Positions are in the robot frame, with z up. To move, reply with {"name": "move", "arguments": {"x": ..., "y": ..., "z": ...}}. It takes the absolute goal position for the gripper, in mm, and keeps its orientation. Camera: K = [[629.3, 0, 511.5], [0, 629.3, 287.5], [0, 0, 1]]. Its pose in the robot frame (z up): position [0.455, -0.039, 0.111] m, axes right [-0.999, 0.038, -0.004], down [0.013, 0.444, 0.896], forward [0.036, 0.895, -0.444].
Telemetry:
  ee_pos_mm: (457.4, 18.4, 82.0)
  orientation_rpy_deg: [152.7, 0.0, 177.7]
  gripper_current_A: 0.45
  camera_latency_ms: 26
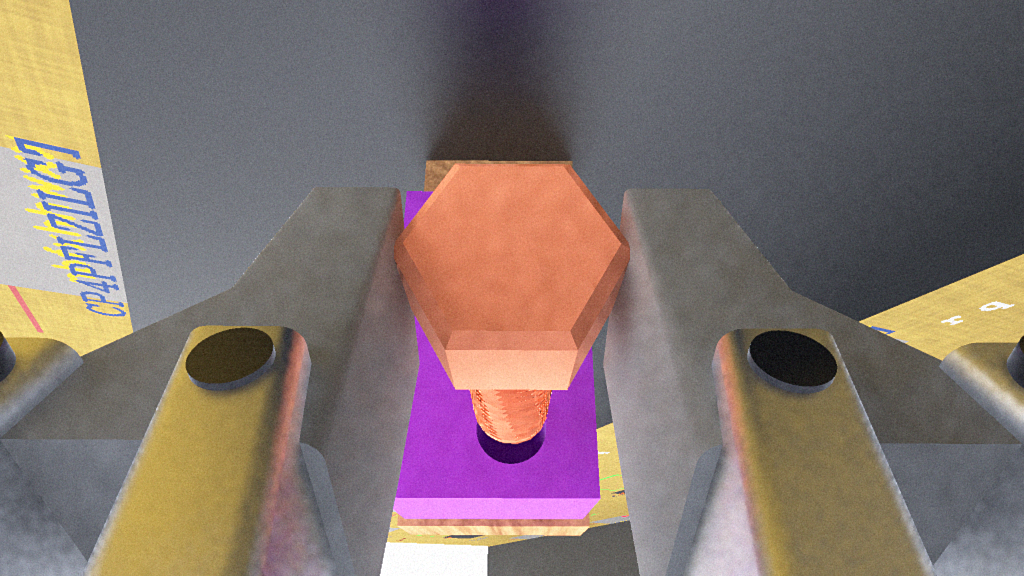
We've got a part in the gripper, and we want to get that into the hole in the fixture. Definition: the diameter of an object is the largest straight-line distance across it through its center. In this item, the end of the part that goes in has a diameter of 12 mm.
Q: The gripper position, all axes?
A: (457.4, 18.4, 82.0)
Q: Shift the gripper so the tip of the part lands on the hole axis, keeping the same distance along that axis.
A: {"name": "move", "arguments": {"x": 457.4, "y": 18.4, "z": 82.1}}
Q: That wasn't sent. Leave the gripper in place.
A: {"name": "move", "arguments": {"x": 457.4, "y": 18.4, "z": 82.0}}
